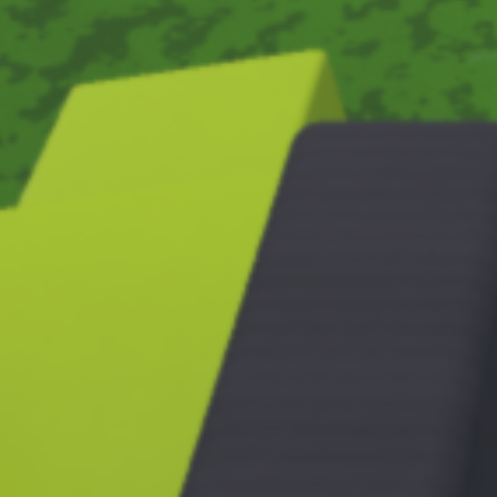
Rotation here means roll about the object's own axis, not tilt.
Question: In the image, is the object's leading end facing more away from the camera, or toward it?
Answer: away
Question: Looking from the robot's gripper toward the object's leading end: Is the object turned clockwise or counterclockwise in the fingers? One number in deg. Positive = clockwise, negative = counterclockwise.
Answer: -10
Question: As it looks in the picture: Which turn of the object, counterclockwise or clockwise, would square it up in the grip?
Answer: clockwise
